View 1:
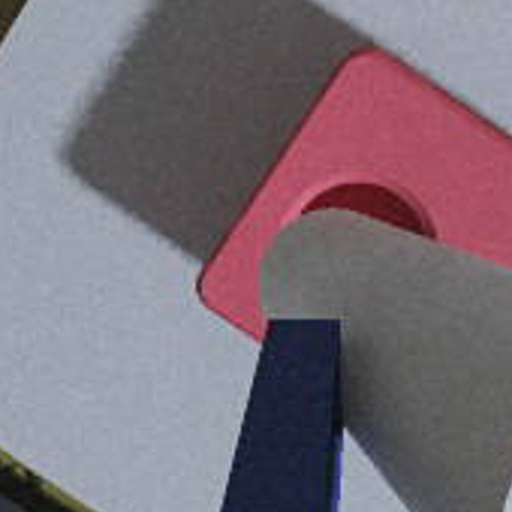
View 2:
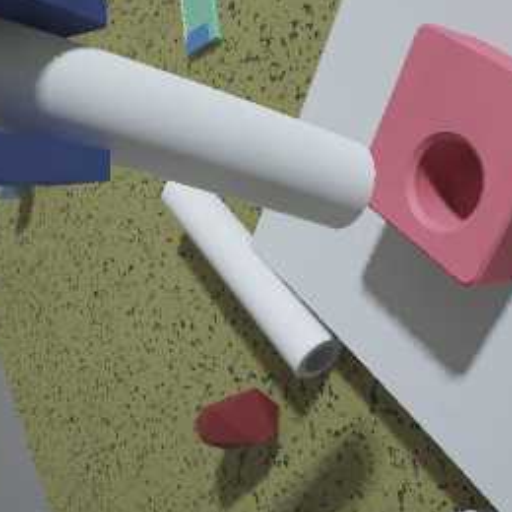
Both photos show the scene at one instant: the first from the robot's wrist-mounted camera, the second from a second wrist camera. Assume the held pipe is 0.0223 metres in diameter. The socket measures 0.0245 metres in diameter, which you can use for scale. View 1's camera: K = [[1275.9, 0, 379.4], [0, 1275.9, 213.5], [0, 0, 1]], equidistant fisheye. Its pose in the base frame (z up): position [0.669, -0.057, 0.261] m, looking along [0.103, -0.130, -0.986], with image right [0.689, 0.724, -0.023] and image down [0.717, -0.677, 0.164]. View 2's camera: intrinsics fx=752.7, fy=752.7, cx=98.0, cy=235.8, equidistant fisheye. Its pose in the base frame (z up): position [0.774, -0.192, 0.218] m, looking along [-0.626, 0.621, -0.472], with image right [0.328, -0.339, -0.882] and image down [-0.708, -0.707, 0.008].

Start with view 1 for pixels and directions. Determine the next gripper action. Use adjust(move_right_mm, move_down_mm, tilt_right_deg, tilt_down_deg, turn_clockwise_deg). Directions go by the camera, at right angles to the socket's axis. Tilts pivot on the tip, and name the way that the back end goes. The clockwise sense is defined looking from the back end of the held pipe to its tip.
adjust(2.2, 2.9, -13, 5, 0)
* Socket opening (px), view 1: (357, 252)
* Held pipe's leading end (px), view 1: (331, 284)
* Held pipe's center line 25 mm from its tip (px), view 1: (364, 308)
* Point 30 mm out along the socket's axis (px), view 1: (349, 290)
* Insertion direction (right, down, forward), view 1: [0.02, -0.16, 0.99]
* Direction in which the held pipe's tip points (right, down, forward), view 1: [-0.20, -0.07, 0.98]
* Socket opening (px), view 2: (443, 182)
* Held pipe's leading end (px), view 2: (343, 185)
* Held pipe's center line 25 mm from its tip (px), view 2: (264, 158)
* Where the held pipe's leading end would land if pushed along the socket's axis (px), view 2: (435, 190)
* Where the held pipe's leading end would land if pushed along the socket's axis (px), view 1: (345, 235)
